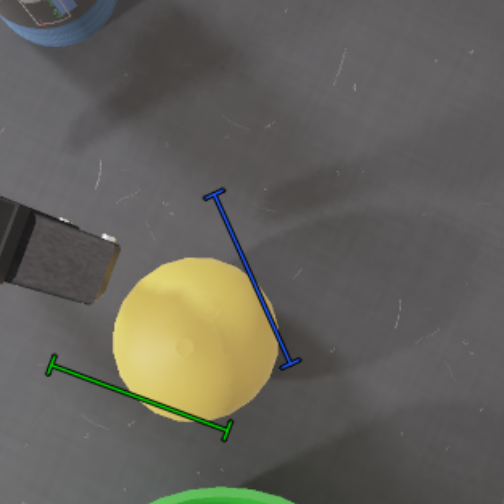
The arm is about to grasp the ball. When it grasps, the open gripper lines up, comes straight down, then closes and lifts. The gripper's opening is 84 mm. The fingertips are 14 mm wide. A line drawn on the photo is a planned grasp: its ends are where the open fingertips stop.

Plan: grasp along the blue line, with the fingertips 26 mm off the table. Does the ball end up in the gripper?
No.
